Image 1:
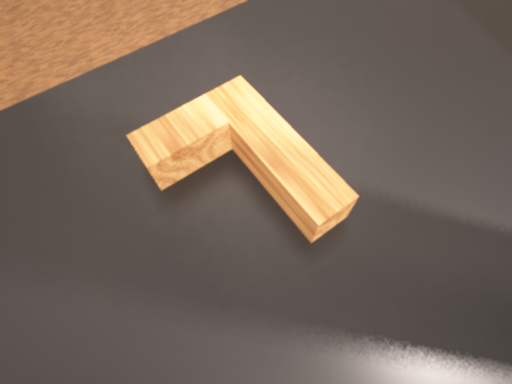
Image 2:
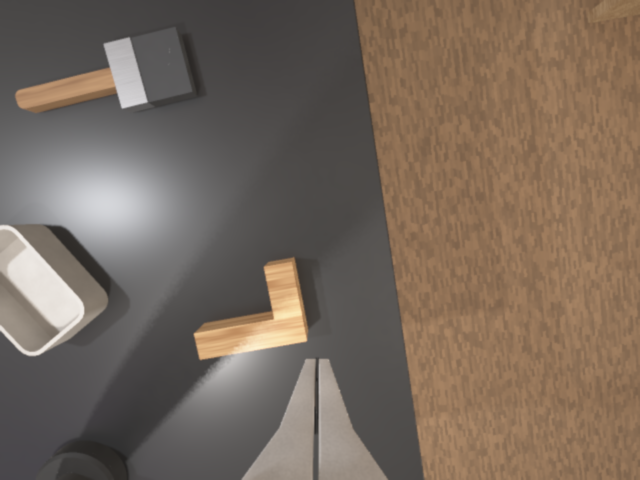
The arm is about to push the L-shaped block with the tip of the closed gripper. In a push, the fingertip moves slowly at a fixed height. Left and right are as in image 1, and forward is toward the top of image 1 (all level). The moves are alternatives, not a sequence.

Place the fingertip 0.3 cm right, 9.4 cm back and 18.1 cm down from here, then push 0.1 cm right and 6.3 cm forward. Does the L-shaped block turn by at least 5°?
Yes.

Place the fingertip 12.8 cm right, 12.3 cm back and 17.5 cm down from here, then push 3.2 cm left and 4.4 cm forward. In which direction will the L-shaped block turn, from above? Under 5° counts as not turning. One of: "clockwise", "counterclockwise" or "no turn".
no turn

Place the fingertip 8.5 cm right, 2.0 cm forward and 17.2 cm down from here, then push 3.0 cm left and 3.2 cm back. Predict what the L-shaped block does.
It slides, and turns counterclockwise by about 15° (seen from above).

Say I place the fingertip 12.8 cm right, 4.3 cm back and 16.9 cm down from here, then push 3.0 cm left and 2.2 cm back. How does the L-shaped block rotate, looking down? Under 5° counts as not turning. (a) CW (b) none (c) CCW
a

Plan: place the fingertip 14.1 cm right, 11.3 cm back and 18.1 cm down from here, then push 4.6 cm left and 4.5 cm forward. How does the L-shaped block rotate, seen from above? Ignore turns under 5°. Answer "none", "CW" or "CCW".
none

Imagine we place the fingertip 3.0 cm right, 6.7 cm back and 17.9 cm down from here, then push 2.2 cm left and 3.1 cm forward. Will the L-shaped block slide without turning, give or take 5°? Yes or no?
No

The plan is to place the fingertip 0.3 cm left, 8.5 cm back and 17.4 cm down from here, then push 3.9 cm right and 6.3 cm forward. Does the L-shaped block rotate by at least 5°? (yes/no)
yes

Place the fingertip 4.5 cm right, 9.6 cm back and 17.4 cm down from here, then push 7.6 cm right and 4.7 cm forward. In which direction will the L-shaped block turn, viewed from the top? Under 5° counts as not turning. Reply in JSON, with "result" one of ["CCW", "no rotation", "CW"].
{"result": "CCW"}

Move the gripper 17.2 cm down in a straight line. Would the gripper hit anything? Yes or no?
No

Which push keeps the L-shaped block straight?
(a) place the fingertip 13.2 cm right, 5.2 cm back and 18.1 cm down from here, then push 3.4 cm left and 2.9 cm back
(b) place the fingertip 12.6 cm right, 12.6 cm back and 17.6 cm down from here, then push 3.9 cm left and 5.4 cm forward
(b)
